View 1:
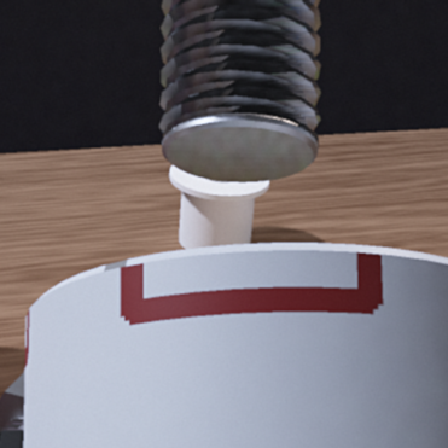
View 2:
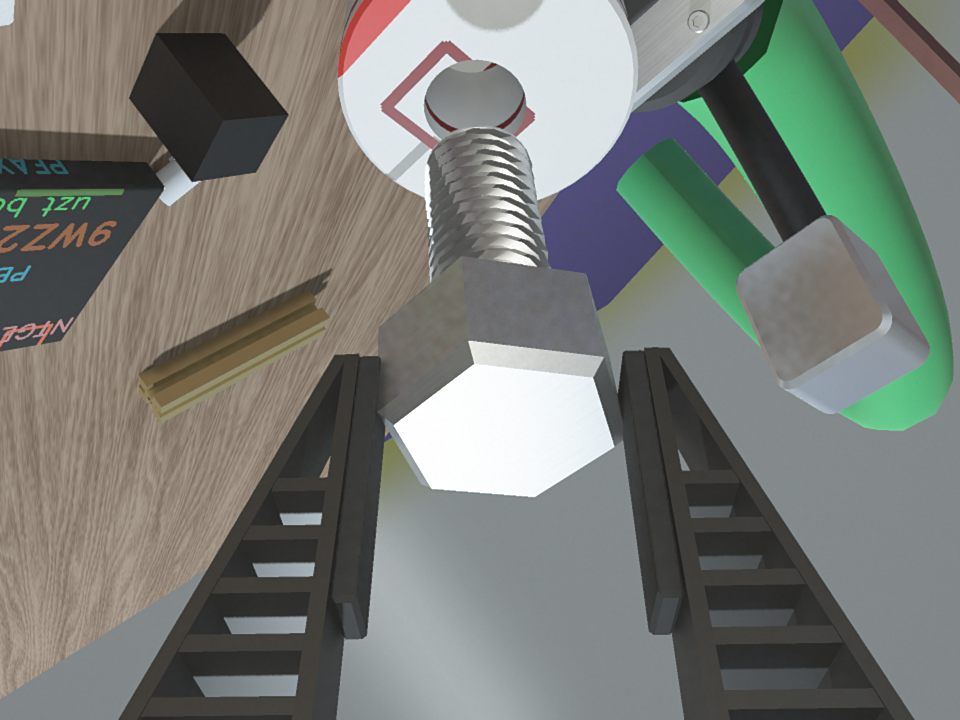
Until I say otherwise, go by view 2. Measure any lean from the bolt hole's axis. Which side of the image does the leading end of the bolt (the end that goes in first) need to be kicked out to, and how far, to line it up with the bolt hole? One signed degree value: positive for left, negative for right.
-2°

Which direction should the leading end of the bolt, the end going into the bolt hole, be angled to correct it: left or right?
right
